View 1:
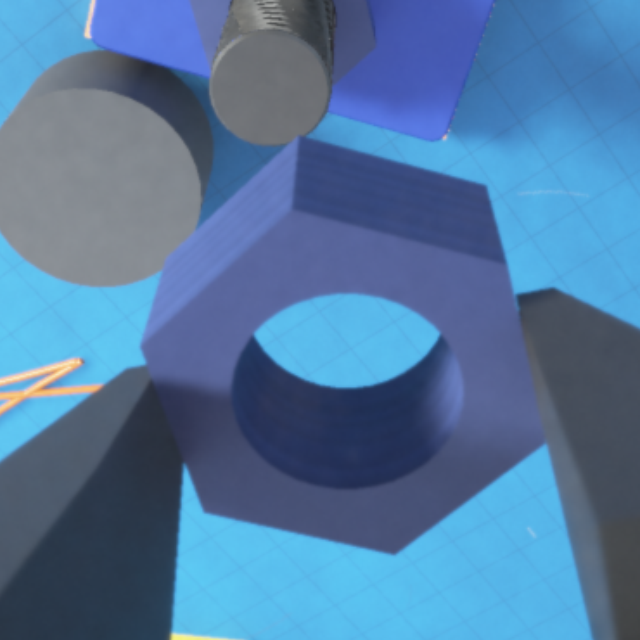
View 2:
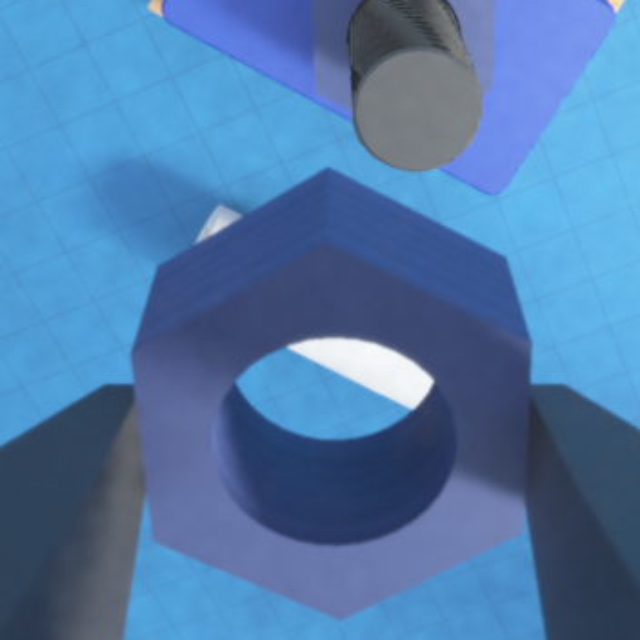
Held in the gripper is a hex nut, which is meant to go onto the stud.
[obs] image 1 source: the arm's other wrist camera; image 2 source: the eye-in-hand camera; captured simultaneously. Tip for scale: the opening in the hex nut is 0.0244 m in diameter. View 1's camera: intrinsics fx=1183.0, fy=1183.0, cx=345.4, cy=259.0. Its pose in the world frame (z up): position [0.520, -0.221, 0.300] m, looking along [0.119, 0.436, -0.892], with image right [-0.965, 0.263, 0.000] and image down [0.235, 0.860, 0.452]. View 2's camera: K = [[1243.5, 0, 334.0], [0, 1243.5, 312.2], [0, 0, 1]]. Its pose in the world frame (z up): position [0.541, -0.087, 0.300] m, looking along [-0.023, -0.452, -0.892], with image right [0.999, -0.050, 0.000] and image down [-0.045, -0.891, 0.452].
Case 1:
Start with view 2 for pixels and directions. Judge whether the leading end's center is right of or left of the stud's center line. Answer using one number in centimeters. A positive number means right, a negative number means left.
-1.47
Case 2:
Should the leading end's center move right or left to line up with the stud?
right
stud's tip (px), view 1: (269, 90)
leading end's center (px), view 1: (347, 302)
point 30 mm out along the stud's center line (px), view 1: (259, 149)
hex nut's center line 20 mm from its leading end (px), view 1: (347, 394)
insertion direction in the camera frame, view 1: [0.00, -0.45, 0.89]
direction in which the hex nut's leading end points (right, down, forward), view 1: [0.00, -0.45, 0.89]
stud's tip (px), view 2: (417, 111)
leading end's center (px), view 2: (334, 349)
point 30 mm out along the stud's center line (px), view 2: (429, 171)
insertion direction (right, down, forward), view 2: [0.00, -0.45, 0.89]
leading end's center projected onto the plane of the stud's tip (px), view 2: (334, 112)
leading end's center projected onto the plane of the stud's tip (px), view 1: (346, 74)
